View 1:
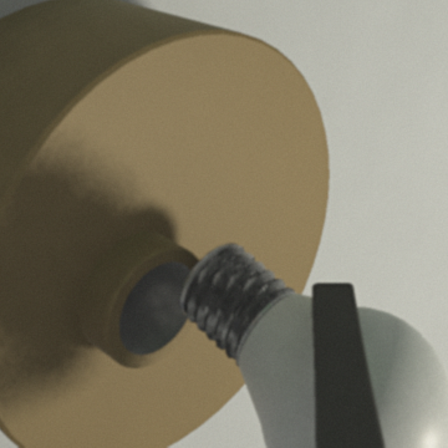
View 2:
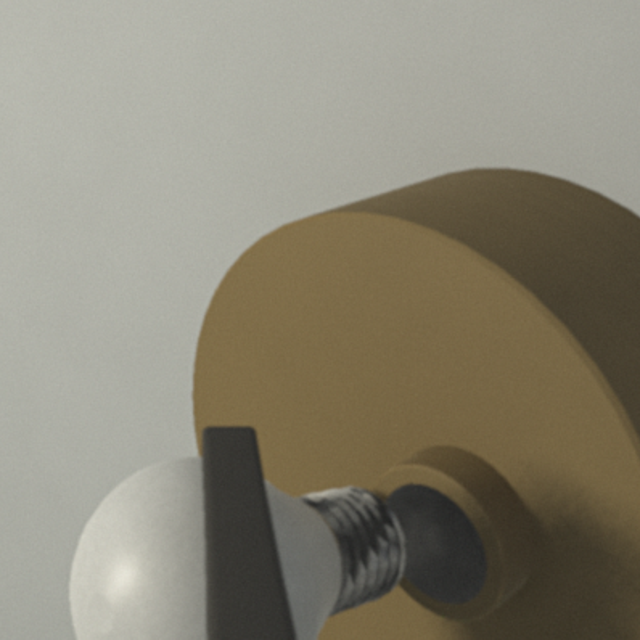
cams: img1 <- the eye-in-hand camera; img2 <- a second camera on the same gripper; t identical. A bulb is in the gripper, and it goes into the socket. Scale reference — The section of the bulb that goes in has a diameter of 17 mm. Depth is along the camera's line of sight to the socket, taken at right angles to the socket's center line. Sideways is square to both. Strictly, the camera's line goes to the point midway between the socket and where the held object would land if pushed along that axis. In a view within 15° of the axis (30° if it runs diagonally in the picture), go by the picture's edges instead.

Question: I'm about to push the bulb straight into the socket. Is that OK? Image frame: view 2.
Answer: Not yet. Swing the bulb's rear end 10° toward the bottom of the picture and 12° away from the viewer, pivoting on its leading end. Move the bulb 6 mm toward the bottom of the picture and 9 mm toward the viewer. Then push it straight in.
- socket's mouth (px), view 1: (159, 308)
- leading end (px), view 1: (209, 277)
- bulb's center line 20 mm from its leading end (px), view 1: (284, 343)
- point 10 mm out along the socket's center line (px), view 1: (194, 331)
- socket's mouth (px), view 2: (432, 543)
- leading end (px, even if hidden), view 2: (363, 541)
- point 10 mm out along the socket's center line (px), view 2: (392, 572)
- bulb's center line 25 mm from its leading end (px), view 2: (256, 571)
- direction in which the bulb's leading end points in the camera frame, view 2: [0.72, 0.10, 0.69]
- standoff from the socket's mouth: 3 mm
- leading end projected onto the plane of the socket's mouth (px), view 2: (376, 532)
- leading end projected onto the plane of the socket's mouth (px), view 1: (198, 270)
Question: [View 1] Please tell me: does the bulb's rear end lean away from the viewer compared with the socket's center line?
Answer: yes
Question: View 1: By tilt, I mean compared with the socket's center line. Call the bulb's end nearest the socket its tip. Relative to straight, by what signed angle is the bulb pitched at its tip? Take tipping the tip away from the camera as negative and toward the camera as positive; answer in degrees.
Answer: +12°
